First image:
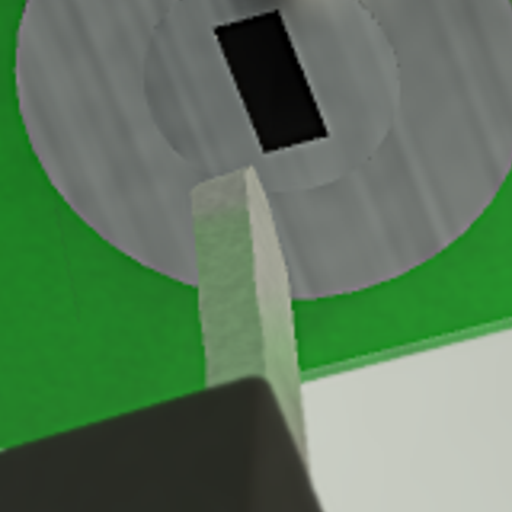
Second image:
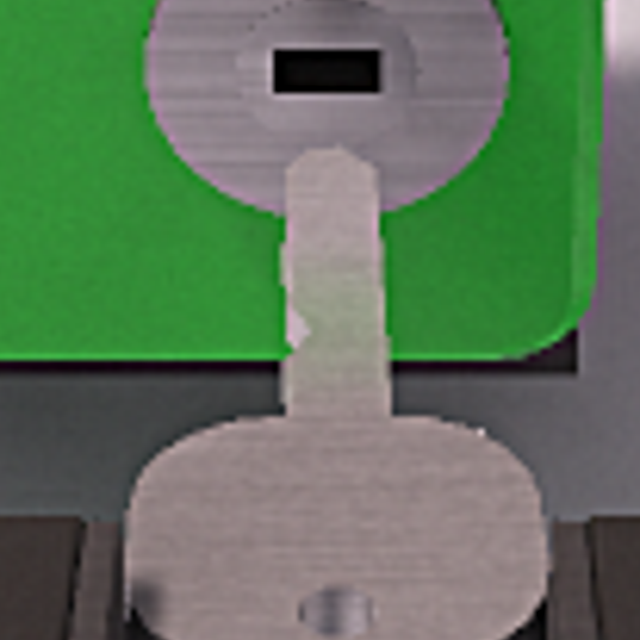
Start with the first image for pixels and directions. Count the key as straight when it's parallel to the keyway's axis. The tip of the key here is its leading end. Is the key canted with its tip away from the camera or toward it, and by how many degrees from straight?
Tip away from the camera, 2°

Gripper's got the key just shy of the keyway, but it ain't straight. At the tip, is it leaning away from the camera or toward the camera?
Away

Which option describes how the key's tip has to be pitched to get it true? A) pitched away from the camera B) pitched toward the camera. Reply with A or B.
B

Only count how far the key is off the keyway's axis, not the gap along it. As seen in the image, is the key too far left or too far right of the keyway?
Too far left

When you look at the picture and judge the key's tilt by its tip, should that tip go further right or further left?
The tip should go further right.

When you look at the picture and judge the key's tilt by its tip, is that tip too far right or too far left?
The tip is too far left.
